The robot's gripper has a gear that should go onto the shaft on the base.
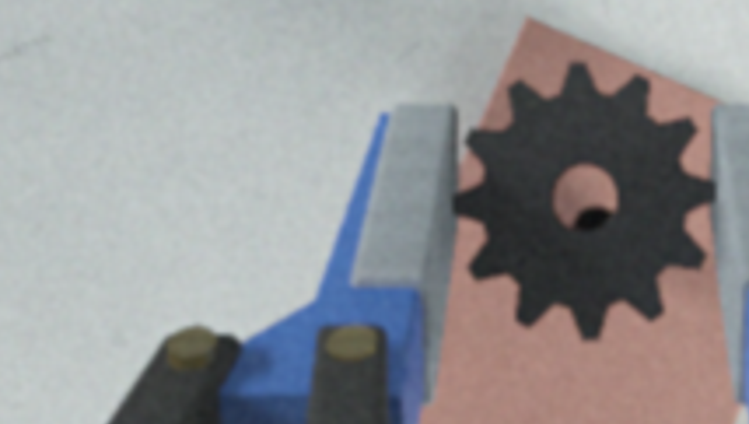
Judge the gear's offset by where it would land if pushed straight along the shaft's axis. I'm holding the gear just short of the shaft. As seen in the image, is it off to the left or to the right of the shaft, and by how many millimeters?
To the left, 1.5 mm
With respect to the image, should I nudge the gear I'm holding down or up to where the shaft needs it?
down
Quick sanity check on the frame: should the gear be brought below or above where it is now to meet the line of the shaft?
Below
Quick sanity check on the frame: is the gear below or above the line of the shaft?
Above
